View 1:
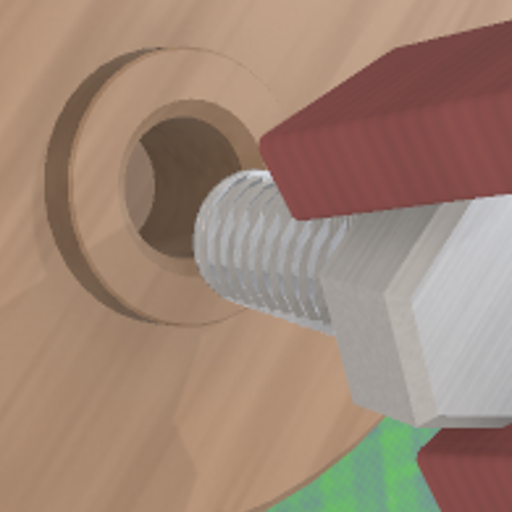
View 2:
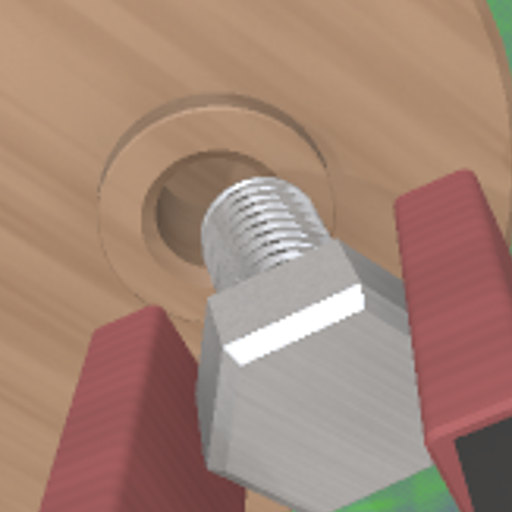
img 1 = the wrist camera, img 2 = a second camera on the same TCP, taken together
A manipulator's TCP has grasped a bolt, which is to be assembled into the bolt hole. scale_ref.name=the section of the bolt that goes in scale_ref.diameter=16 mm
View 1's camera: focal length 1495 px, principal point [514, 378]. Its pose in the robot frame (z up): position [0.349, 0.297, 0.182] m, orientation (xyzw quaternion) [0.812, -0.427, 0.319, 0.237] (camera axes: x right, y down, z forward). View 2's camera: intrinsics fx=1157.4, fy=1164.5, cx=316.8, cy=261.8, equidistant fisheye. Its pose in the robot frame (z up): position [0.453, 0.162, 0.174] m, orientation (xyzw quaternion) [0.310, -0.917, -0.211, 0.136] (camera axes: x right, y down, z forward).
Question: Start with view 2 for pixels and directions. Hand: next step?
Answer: Tilt the bolt's tail end 7° left, pivoting on its tip. Shift the bolt 0.54 cm left and 0.15 cm to the far side. Then slide it straight in.
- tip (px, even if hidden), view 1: [247, 235]
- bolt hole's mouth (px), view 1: [195, 188]
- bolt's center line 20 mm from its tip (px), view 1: [358, 266]
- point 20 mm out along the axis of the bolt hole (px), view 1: [302, 193]
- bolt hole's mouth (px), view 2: [216, 220]
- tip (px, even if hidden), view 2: [258, 229]
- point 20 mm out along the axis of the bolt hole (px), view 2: [223, 294]
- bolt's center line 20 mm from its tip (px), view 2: [292, 307]
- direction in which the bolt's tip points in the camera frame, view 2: [-0.24, -0.47, 0.85]
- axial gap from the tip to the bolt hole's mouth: 0.71 cm
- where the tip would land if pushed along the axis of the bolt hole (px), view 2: [254, 206]
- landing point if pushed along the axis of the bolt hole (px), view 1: [211, 232]
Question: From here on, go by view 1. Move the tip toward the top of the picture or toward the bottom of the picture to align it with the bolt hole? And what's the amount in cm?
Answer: 0.50 cm up
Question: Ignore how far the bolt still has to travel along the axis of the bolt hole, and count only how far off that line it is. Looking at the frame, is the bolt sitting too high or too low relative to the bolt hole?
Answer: Too low
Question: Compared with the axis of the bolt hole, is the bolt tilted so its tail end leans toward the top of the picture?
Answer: no
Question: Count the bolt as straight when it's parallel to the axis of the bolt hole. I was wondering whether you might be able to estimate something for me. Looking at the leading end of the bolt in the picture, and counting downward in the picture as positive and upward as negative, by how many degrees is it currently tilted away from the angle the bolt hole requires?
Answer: -7°
